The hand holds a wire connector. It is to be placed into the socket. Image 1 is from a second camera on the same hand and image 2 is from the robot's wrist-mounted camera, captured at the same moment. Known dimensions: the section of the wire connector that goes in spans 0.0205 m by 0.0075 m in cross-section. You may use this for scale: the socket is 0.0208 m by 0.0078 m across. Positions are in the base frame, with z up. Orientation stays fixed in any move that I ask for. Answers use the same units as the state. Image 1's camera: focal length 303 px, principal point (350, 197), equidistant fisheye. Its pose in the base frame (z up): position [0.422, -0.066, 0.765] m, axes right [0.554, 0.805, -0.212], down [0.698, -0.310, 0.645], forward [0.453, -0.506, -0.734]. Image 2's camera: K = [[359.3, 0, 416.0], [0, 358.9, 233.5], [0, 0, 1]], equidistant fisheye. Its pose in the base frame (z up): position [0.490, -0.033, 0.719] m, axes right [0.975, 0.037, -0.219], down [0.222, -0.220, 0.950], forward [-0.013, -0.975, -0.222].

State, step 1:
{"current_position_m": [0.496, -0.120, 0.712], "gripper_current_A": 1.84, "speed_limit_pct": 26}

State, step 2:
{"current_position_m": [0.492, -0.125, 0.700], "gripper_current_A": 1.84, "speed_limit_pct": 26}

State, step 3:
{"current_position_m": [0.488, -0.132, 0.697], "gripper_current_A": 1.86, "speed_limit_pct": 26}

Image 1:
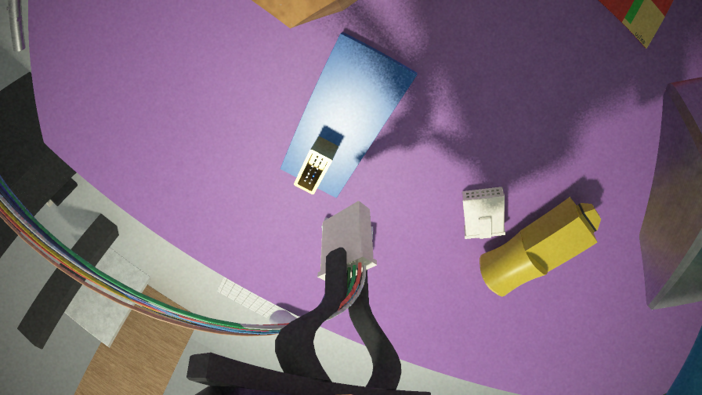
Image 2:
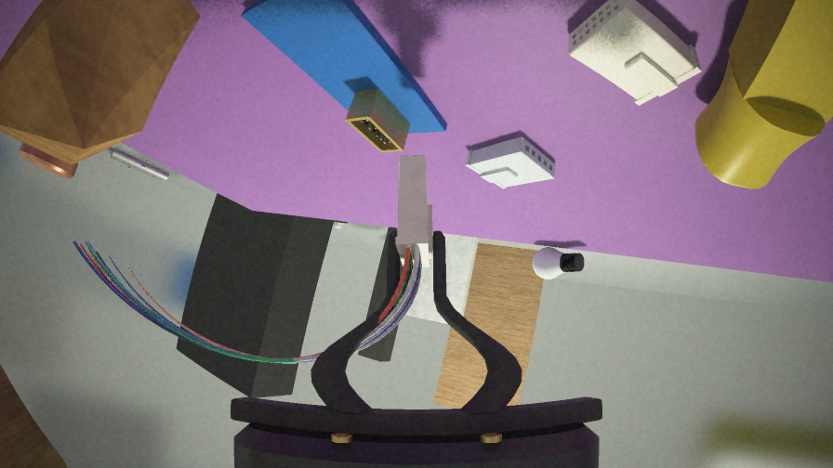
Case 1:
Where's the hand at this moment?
[0.488, -0.132, 0.697]
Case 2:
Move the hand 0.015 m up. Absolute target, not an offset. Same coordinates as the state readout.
[0.488, -0.132, 0.712]
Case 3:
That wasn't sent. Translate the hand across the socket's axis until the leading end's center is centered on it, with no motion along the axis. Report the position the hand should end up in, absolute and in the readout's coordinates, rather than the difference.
[0.471, -0.143, 0.697]
